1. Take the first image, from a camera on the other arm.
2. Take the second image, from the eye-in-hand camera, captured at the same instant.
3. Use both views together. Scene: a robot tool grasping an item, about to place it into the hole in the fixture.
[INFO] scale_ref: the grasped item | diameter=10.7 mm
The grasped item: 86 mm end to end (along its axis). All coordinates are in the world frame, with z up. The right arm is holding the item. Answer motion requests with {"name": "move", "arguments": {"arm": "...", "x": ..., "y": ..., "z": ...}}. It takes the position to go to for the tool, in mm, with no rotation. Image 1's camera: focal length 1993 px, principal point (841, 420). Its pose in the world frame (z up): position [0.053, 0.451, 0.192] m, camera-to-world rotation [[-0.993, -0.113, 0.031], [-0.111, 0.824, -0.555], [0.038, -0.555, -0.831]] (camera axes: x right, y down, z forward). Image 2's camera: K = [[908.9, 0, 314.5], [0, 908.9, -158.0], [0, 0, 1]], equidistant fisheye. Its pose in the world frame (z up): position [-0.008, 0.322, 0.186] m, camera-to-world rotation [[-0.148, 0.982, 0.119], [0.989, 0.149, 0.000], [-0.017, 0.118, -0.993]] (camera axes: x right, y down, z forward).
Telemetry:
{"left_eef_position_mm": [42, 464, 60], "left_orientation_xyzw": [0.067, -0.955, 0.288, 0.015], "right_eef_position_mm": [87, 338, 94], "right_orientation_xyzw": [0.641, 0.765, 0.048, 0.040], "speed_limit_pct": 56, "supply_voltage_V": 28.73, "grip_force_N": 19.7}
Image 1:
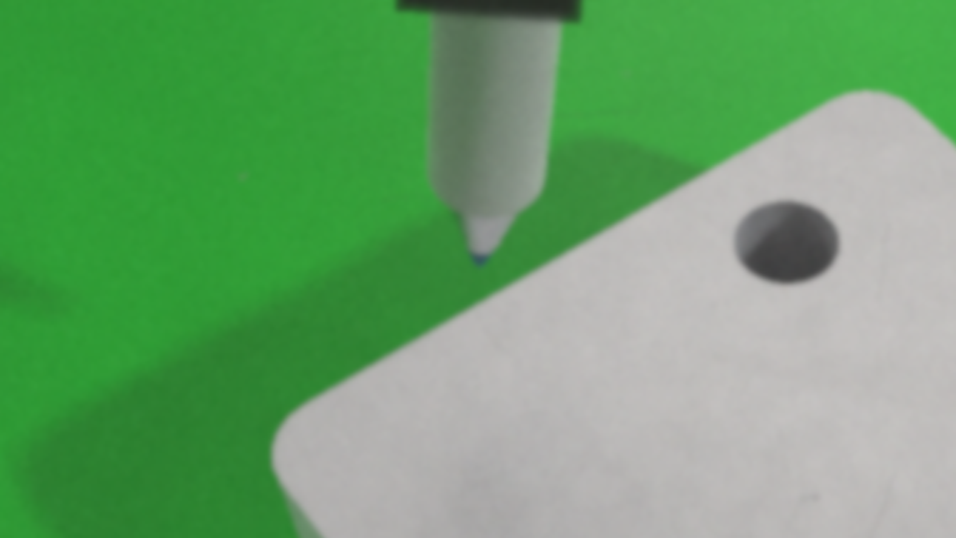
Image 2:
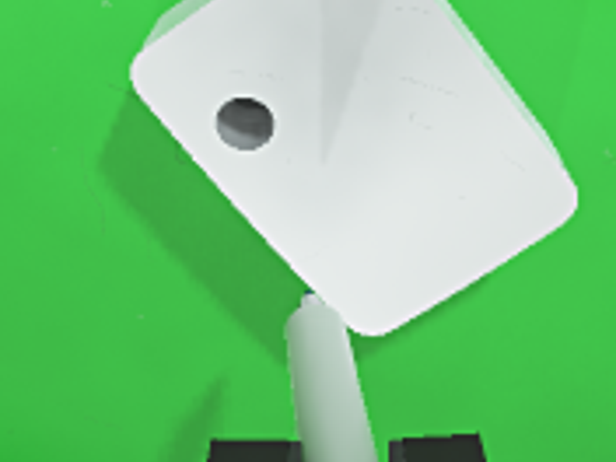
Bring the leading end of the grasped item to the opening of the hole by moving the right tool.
{"name": "move", "arguments": {"arm": "right", "x": 59, "y": 321, "z": 81}}

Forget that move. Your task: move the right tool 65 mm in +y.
{"name": "move", "arguments": {"arm": "right", "x": 87, "y": 403, "z": 94}}
